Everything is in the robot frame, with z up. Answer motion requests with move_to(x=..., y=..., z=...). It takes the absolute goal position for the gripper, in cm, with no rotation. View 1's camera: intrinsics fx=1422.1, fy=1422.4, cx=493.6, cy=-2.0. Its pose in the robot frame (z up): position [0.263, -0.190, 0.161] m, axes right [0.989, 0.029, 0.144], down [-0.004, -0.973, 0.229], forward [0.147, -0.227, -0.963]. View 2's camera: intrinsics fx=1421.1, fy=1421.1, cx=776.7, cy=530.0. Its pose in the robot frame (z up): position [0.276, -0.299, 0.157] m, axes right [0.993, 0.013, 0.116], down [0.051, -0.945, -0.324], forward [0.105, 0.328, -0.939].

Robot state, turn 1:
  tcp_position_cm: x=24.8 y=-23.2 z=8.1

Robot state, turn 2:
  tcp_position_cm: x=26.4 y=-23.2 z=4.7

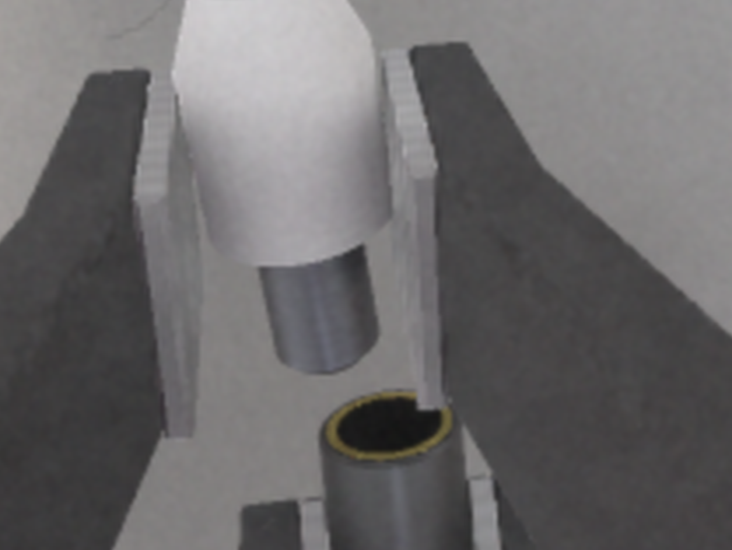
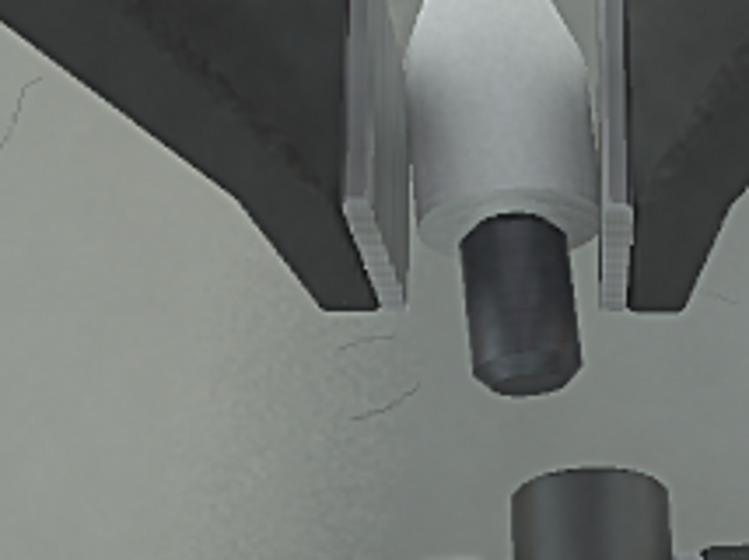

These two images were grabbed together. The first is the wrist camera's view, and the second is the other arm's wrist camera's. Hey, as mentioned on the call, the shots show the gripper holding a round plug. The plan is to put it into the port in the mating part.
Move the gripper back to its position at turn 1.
move_to(x=24.8, y=-23.2, z=8.1)
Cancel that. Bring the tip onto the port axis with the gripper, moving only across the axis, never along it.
move_to(x=26.9, y=-23.2, z=4.5)
